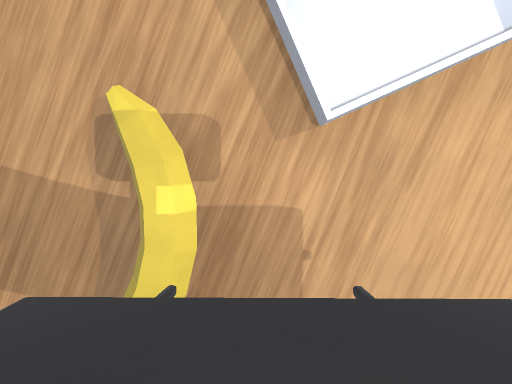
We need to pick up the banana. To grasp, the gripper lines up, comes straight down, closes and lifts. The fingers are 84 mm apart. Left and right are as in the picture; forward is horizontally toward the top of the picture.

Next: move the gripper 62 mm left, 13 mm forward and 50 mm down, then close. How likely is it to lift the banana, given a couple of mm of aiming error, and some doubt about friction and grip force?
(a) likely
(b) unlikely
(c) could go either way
a

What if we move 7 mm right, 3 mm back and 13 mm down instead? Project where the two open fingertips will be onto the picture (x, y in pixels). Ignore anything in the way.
(197, 286) and (359, 286)

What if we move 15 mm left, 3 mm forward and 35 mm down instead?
(168, 261) and (309, 261)

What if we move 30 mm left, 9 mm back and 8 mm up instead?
(106, 316) and (290, 317)

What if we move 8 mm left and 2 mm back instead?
(160, 292) and (336, 293)
